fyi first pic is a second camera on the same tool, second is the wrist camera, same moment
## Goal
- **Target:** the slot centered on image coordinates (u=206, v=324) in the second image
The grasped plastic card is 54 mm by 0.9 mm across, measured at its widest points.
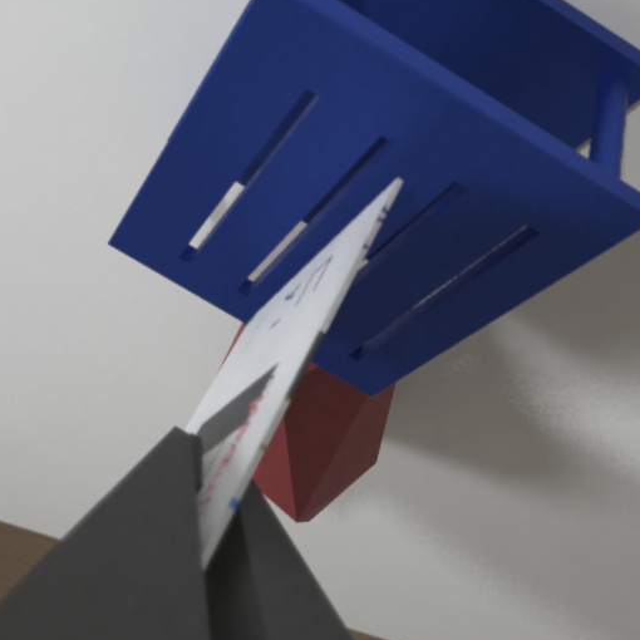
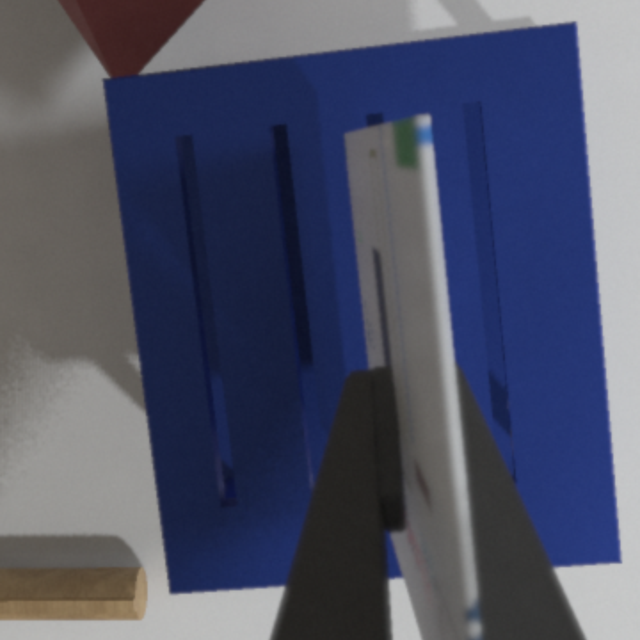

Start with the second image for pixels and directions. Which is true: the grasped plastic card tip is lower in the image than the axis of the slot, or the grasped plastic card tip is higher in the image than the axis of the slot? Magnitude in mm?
1.2 mm higher
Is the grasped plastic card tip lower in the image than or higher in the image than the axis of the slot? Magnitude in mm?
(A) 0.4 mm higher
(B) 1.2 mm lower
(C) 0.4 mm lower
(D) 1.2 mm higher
D
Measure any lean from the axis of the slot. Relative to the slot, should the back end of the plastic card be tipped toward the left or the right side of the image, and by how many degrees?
Toward the left side, 7 degrees
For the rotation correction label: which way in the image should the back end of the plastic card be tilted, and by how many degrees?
Left, 7°
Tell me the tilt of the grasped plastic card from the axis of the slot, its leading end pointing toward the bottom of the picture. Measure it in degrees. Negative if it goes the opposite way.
1
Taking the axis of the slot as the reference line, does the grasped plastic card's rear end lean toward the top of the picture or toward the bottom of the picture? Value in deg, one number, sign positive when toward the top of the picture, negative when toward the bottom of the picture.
1
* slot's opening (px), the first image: (430, 303)
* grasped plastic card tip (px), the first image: (315, 260)
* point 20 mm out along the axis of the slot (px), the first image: (407, 391)
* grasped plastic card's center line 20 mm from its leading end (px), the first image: (268, 342)
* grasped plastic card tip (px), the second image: (367, 327)
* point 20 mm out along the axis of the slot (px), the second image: (180, 350)
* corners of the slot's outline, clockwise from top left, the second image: (174, 136), (192, 134), (237, 506), (220, 507)
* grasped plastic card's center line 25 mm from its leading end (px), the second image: (383, 357)
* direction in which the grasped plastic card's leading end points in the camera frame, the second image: [-0.02, -0.11, 0.99]
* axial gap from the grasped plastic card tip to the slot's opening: 6.5 mm
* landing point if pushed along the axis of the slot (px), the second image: (369, 319)
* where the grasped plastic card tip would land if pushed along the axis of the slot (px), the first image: (325, 233)
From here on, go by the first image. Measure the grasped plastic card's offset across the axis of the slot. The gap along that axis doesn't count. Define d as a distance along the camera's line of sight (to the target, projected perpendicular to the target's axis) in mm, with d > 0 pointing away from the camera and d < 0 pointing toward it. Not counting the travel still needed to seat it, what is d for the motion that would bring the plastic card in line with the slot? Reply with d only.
10.3
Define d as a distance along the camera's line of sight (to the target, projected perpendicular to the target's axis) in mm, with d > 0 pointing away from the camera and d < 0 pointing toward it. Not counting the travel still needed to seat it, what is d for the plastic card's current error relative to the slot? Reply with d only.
-10.3
